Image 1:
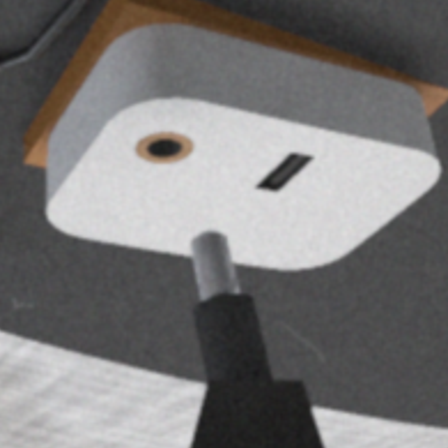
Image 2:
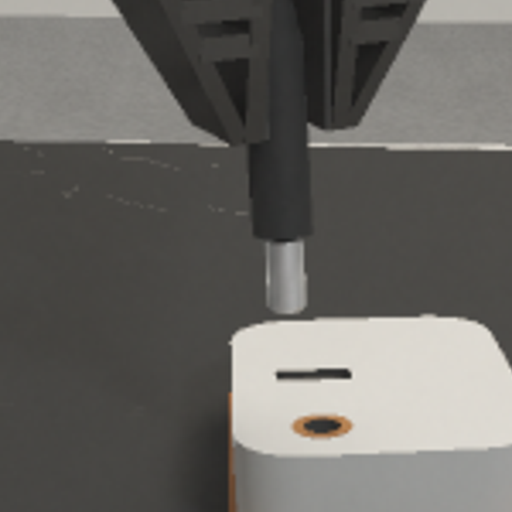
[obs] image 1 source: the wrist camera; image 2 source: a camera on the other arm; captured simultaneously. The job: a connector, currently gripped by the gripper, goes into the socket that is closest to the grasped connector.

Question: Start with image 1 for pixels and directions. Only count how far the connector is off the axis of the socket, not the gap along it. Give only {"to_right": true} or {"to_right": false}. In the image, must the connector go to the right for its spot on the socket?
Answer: {"to_right": false}

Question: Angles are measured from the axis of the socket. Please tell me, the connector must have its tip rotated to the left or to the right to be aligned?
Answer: To the right.

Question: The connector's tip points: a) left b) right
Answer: a

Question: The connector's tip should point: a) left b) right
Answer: b

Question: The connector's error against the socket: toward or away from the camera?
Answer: Toward

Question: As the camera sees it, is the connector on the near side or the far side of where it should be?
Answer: the near side

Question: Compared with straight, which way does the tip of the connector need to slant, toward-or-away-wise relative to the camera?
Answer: Away from the camera

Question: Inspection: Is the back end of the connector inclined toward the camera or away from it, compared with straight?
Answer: The back end is inclined 2° away from the camera.
